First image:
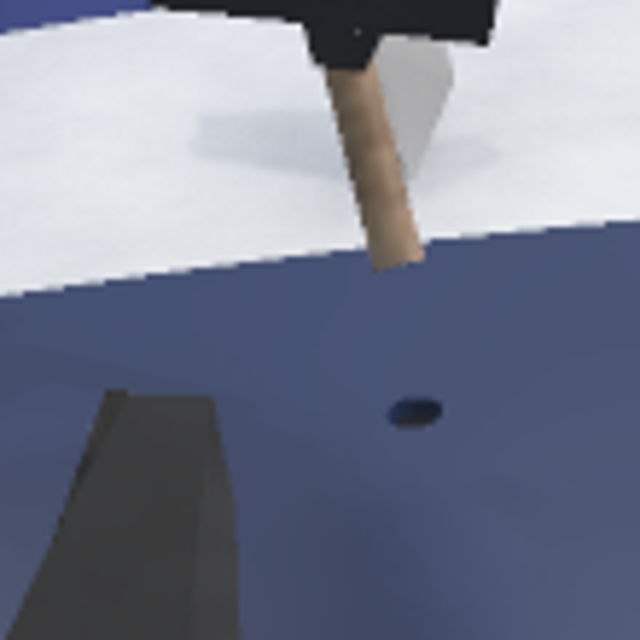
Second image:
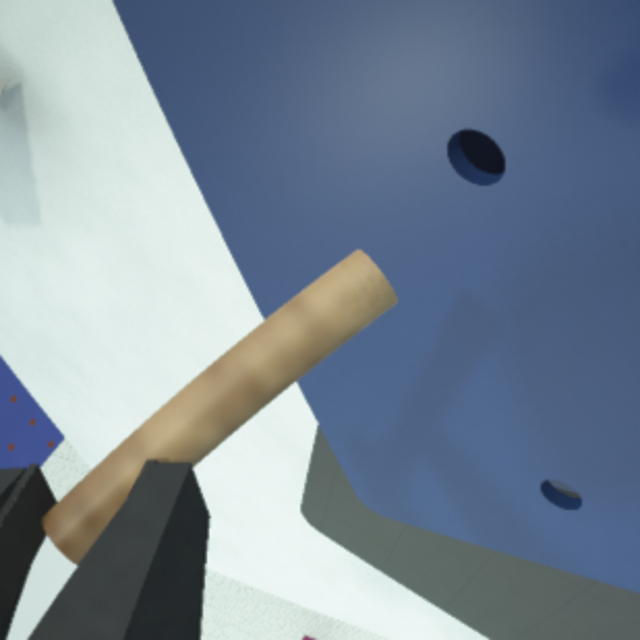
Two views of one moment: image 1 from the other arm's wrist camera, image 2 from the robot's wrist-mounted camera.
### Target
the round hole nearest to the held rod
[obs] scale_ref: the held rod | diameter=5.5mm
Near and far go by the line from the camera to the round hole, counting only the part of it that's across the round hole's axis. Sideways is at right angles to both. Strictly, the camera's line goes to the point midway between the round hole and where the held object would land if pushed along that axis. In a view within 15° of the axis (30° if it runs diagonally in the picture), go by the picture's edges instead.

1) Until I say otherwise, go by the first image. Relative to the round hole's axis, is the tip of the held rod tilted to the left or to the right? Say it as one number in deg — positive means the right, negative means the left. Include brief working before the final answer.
Tip at (399, 265)
20 mm back along its center line: (353, 84)
If it were straight, that would be at (384, 89)
The difference has a component of 32.0 px to the left
At about 9.78 px/mm, that's 32.0 / 9.78 = 3.3 mm
Its rear end leans asin(3.3 / 20) = 9° that way, so its tip points to the right
Final answer: 9
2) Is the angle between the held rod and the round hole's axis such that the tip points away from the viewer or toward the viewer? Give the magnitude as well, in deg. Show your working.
If it were straight, the held rod would be seen about 63° from end-on
It's seen about 91° from end-on
Its rear end leans 91 - 63 = 28° away from the viewer, so its tip points toward the viewer
Final answer: toward, 28°
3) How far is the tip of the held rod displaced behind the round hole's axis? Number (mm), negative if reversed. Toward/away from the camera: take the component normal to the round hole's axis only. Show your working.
The first image: tip at (399, 265), round hole at (414, 412)
The second image: tip at (377, 276), round hole at (475, 157)
Let g be the gap along the axis, d the offset away from the first image's camera, and s the offset to the right in the first image
s ≈ -0.2 mm
In the first image it looks 15.6 mm out along the axis: 0.85 g + 0.53 d = 15.6
In the second image it looks 1.2 mm across the axis (right is positive): -0.65 d - 0.76 s = 1.2
Solving: g = 19.4 mm, d = -1.6 mm
Final answer: -1.6
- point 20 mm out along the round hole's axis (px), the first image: (400, 254)
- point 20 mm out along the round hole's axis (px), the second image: (357, 276)
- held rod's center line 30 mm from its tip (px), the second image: (92, 514)
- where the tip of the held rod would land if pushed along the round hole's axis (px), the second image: (490, 160)
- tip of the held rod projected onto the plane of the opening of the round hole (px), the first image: (413, 420)
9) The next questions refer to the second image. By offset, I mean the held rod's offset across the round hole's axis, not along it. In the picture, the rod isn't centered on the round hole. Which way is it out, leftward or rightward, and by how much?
Rightward, 1.2 mm
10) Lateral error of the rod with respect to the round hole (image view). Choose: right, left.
Right
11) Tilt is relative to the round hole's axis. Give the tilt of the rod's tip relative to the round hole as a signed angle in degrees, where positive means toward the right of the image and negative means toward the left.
+10°
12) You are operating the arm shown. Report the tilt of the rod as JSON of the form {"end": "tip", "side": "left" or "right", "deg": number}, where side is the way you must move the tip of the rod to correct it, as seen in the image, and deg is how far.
{"end": "tip", "side": "left", "deg": 10}
